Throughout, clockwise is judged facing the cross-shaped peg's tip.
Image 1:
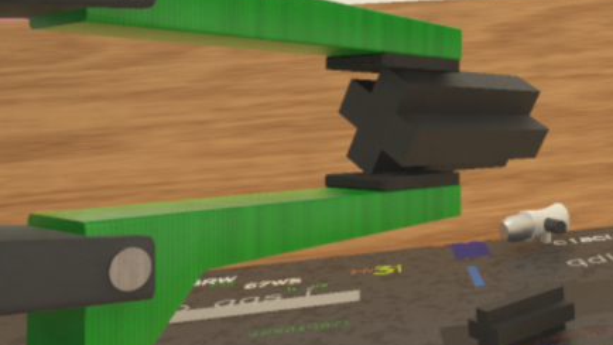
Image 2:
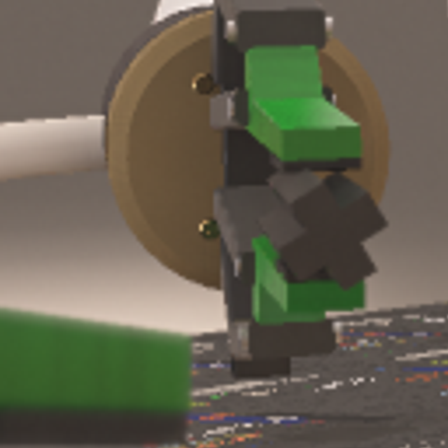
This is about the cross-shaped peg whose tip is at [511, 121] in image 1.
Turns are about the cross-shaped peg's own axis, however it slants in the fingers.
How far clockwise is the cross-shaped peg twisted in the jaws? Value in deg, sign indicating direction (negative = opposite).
-30

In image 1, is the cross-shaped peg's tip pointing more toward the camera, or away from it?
away

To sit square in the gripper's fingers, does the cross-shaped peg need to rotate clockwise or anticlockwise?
clockwise
